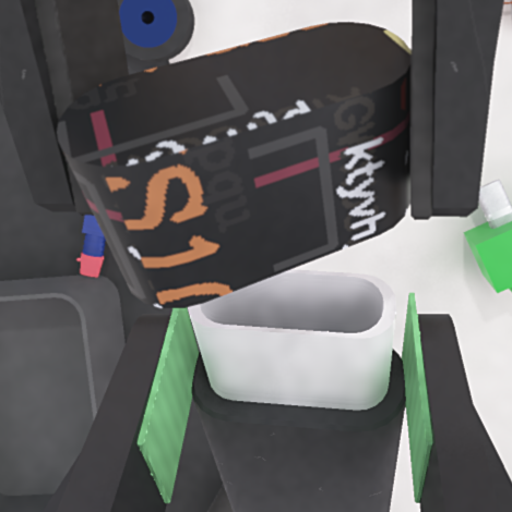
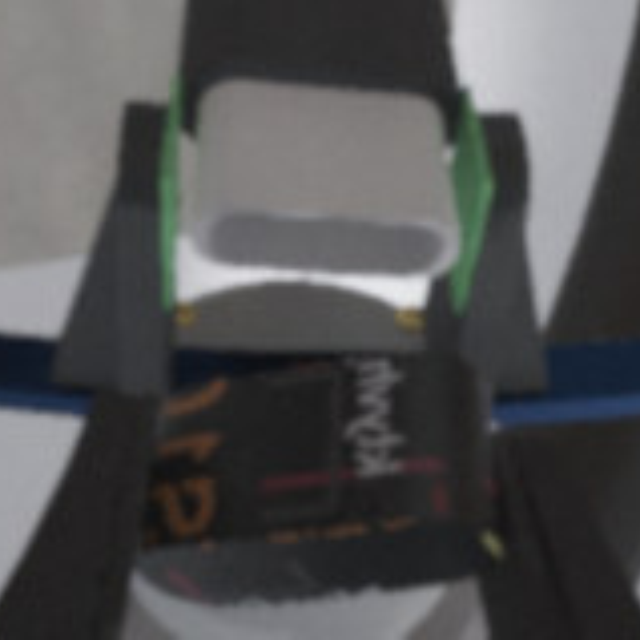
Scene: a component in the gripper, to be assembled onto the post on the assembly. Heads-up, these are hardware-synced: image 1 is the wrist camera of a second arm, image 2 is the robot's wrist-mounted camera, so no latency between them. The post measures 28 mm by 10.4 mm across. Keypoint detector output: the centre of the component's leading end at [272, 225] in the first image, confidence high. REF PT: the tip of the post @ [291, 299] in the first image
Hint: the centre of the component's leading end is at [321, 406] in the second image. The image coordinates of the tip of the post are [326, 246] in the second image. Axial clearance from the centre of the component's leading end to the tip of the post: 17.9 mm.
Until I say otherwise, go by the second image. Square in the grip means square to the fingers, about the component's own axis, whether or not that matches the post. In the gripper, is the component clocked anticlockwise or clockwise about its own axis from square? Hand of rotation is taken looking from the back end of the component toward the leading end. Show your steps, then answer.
Across its leading end, its midline runs from [169, 427] to [484, 375]
Square in the fingers, that would run from [153, 383] to [484, 420]
So it's rolled about 30° anticlockwise
Answer: Anticlockwise
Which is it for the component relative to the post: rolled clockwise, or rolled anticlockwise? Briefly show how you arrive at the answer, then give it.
Across its leading end, its midline runs from [169, 427] to [484, 375]
Matched to the post, that would run from [153, 383] to [485, 419]
So it's rolled about 29° anticlockwise
Answer: Anticlockwise
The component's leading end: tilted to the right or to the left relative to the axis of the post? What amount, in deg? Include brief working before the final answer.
Leading end at [321, 406]
10 mm back along its center line: [317, 494]
If it were straight, that would be at [324, 495]
The difference has a component of 7.2 px to the left
At about 11.3 px/mm, that's 7.2 / 11.3 = 0.6 mm
Its back end leans asin(0.6 / 10) = 3° that way, so its leading end points to the right
Answer: 3° right
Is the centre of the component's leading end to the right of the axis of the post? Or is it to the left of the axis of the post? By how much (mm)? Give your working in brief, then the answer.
Leading end at [321, 406], post at [326, 246]
Gap along the axis ≈ 17.9 mm
Pushed straight on, it lands at [316, 265]
Its miss has a component of 10.9 px to the left
Scale that way ≈ 9.64 px/mm
Offset = 10.9 / 9.64 = 1.1 mm
Answer: 1.1 mm left
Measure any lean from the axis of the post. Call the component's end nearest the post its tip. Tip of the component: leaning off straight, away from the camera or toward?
Away
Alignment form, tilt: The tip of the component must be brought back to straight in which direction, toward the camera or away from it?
The tip must be brought back 2° toward the camera.
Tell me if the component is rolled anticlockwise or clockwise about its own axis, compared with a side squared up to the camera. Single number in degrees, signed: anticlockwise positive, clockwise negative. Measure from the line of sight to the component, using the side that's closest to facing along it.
+22
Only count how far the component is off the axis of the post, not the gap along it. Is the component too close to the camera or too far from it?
Too far
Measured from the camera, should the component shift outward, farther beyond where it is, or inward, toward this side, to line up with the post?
Inward
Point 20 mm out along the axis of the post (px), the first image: [280, 191]
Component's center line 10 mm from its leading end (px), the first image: [257, 153]
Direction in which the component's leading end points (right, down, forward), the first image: [0.07, 0.75, 0.66]
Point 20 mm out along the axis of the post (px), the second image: [333, 407]
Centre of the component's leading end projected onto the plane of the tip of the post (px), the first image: [283, 320]
